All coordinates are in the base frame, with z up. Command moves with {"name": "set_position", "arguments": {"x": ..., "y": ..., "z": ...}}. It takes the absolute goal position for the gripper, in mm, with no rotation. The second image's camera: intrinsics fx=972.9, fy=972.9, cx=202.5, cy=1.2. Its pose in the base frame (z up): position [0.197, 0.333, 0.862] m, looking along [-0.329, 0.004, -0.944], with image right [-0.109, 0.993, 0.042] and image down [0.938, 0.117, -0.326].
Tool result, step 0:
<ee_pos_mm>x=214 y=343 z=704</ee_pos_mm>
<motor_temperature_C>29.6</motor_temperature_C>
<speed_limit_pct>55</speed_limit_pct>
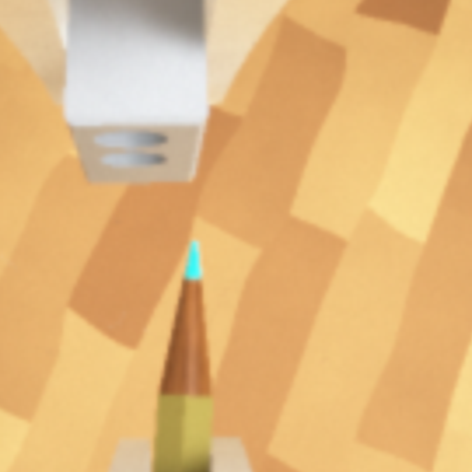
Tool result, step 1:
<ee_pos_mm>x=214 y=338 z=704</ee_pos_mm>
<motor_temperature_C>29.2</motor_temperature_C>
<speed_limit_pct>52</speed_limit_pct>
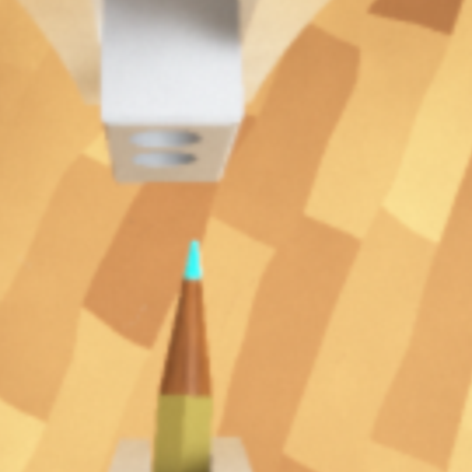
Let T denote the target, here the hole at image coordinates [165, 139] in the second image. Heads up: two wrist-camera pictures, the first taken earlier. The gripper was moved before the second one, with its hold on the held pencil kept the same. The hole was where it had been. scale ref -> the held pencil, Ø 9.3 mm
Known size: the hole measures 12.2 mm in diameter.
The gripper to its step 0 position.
{"name": "set_position", "arguments": {"x": 214, "y": 343, "z": 704}}
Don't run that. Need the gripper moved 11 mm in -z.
{"name": "set_position", "arguments": {"x": 214, "y": 338, "z": 693}}
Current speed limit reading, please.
52%
